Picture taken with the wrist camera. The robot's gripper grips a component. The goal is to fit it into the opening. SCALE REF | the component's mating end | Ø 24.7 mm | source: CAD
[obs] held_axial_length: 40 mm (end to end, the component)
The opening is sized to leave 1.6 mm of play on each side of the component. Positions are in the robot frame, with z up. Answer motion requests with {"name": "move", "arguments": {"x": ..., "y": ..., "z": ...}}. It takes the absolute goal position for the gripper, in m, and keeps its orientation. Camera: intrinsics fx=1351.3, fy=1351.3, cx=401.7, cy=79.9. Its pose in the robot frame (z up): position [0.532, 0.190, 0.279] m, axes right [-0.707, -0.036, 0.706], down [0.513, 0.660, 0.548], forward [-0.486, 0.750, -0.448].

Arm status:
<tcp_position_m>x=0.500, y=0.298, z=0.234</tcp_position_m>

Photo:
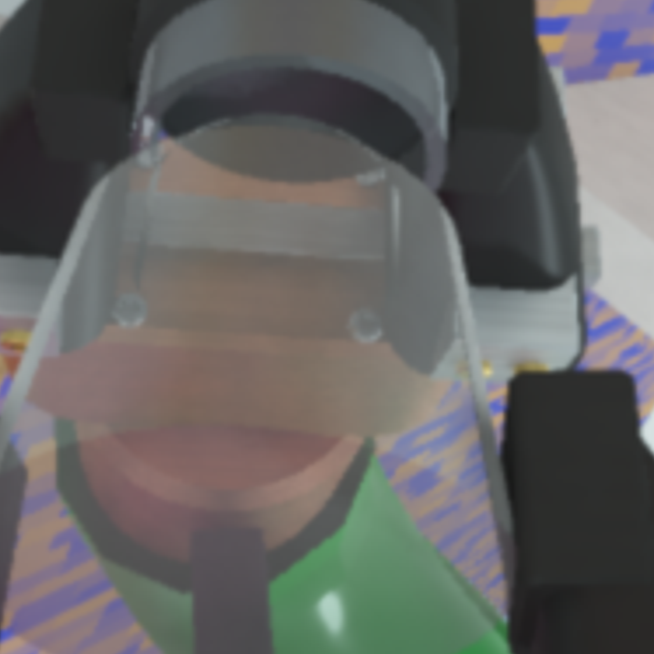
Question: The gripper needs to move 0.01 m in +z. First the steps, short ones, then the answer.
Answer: Now at x=0.500, y=0.298, z=0.234
Move by x=0.000, y=0.000, z=0.010
x: 0.500 + 0.000 = 0.500
y: 0.298 + 0.000 = 0.298
z: 0.234 + 0.010 = 0.244
Answer: {"name": "move", "arguments": {"x": 0.500, "y": 0.298, "z": 0.244}}
